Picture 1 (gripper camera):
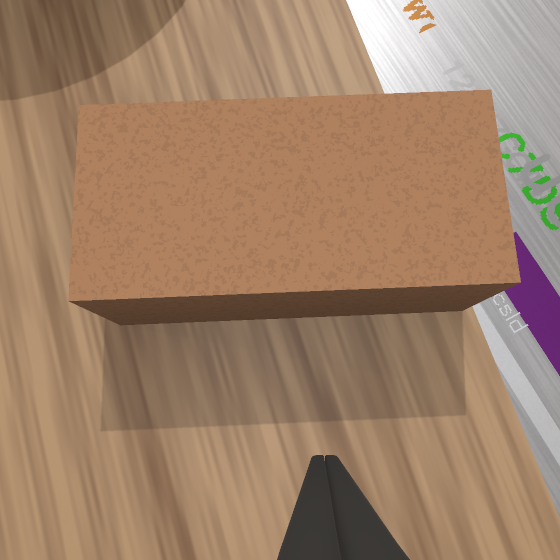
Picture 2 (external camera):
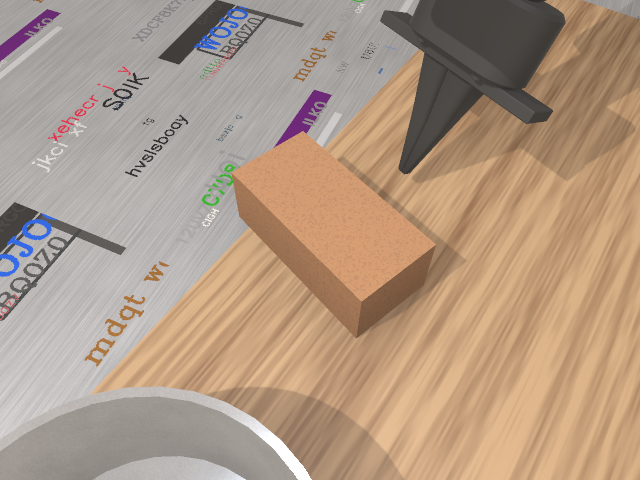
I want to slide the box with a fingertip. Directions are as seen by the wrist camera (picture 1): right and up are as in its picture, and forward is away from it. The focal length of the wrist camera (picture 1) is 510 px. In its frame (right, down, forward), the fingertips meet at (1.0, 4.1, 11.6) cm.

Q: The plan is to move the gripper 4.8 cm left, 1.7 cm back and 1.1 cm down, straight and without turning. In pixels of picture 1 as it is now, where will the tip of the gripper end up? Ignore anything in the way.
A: (84, 550)

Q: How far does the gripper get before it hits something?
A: All the way
